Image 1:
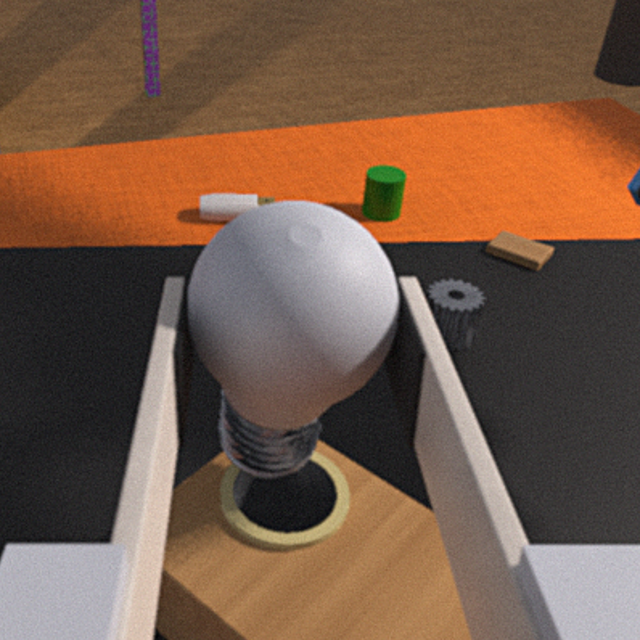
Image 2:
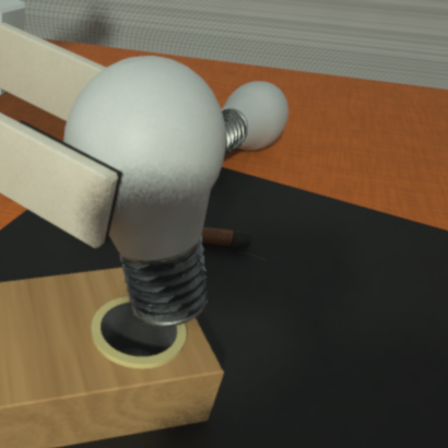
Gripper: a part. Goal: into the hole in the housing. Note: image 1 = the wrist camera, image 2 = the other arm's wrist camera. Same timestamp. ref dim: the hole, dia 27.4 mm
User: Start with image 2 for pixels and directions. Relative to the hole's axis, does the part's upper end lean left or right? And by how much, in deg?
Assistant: Left, 16 degrees

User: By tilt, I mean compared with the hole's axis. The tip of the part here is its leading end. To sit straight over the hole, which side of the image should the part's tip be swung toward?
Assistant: Left

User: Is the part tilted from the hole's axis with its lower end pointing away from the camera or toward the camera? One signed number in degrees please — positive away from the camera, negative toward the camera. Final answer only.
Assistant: -4
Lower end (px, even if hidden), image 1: (267, 435)
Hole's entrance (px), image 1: (285, 491)
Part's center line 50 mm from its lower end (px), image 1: (290, 317)
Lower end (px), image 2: (169, 304)
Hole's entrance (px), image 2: (138, 327)
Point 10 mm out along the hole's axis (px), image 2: (141, 307)
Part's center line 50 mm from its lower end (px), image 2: (145, 160)
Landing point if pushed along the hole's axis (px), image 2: (165, 329)
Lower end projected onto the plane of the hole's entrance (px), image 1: (265, 468)

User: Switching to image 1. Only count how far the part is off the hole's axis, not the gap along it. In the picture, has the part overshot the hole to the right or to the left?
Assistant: It has overshot to the left.
